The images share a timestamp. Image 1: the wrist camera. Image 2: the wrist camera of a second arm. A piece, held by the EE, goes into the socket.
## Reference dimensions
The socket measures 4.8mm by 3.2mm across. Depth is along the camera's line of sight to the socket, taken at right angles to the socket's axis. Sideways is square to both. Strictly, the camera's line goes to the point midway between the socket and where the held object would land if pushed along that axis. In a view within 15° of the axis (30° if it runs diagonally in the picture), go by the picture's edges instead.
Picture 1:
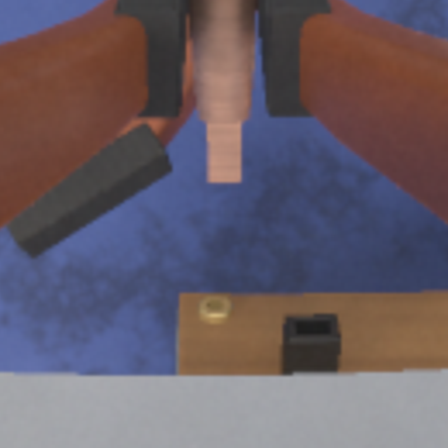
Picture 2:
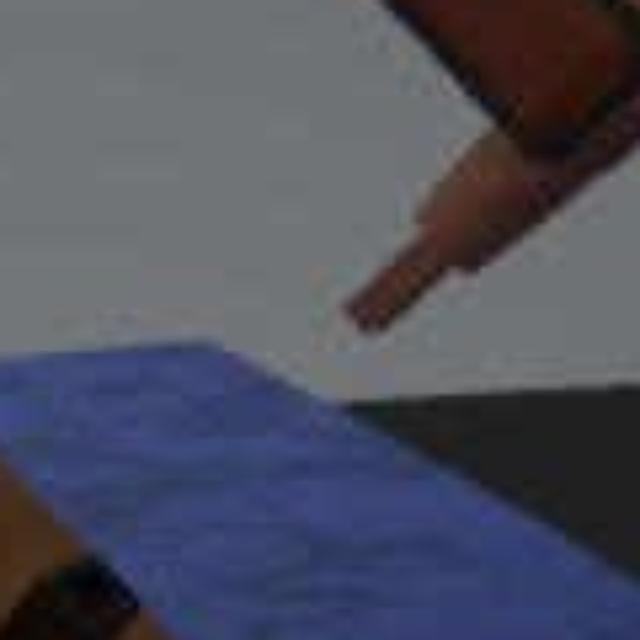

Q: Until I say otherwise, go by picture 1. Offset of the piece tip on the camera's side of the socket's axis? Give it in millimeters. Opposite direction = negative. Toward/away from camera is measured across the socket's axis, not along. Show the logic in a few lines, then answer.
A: Picture 1: tip at [224, 177], socket at [312, 326]
Picture 2: tip at [362, 320], socket at [94, 588]
Let g be the gap along the axis, d the offset away from picture 1's camera, and s the offset to the right in picture 1
s ≈ -13.3 mm
In picture 1 it looks 18.0 mm out along the axis: 0.77 g + 0.64 d + 0.03 s = 18.0
In picture 2 it looks 3.4 mm across the axis (right is positive): 0.94 d - 0.35 s = 3.4
Solving: g = 25.0 mm, d = -1.3 mm
=> 1.3
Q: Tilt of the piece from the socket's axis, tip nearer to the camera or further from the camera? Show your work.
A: If it were straight, the piece would be seen about 57° from end-on
It's seen about 64° from end-on
Its tail end leans 64 - 57 = 7° further from the camera, so its tip points nearer to the camera
=> nearer
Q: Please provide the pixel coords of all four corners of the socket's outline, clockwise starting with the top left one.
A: [295, 319], [328, 318], [330, 333], [297, 333]
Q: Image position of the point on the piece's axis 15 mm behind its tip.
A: [223, 69]
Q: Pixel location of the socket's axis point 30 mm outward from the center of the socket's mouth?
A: [330, 145]
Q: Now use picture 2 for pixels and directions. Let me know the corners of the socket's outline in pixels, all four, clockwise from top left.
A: [62, 581], [96, 565], [125, 594], [92, 612]
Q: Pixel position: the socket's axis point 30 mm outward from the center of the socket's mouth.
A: [330, 286]
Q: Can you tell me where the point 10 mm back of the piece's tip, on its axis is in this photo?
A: [457, 232]
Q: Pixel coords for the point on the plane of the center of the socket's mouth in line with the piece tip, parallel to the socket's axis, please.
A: [181, 545]
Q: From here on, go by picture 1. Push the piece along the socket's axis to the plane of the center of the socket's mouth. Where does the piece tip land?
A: [218, 325]
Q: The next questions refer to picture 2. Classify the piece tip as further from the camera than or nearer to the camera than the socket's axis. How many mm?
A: 13.0 mm further
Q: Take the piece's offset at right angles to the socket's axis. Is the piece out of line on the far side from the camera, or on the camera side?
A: On the far side from the camera, 13.0 mm.
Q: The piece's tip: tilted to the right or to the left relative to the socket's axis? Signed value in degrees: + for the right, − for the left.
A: -7
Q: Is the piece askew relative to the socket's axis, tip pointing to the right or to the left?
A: left
